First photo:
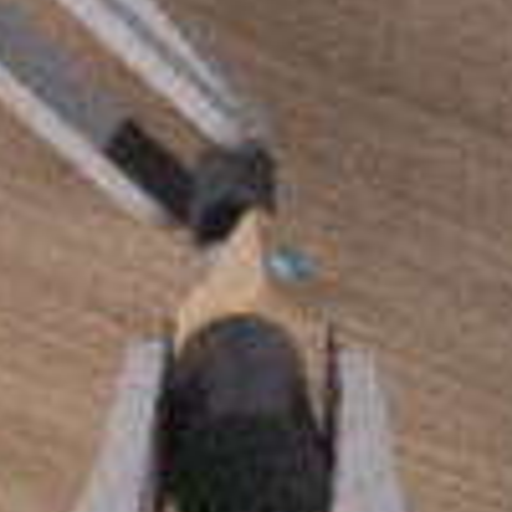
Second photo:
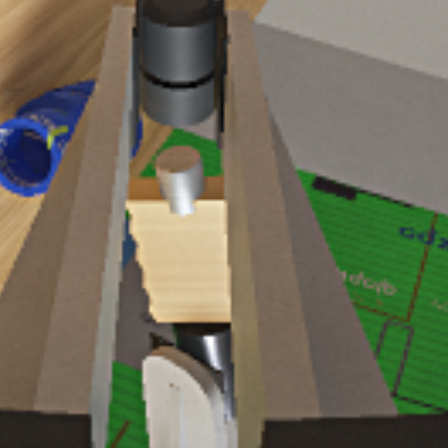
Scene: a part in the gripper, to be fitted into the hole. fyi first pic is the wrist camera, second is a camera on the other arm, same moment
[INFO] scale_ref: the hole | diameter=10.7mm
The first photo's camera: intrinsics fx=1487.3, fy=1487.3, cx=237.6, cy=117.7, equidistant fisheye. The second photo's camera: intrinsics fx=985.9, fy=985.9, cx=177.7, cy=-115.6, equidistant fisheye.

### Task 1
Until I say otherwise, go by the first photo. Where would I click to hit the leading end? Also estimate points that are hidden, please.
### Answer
(229,269)
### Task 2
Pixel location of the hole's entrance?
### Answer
(232,229)
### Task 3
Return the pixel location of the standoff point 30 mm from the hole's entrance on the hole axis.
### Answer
(227,322)
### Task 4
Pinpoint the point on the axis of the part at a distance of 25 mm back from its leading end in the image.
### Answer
(234,325)
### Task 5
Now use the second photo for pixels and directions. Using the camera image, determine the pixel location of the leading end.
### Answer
(177,159)
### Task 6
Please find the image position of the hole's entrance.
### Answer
(178,103)
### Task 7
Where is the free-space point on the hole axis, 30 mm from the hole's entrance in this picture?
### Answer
(176,216)
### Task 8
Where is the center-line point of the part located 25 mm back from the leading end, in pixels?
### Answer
(195,251)
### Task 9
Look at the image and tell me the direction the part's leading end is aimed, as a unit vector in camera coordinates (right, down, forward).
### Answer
[-0.15, -0.93, -0.35]
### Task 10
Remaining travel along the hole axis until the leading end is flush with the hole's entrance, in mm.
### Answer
14 mm
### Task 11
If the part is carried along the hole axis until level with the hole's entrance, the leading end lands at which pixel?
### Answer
(178,104)
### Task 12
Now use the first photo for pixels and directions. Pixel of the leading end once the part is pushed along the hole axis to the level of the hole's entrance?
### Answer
(232,229)
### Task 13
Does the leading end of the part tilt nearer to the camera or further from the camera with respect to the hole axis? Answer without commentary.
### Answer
Further
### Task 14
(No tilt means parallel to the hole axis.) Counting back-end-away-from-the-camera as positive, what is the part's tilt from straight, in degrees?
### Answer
-10 degrees
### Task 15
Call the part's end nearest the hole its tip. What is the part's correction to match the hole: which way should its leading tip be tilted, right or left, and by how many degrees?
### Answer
Right, 2 degrees
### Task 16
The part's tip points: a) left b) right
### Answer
a
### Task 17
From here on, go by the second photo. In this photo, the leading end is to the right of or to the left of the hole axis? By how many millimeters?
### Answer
0 mm
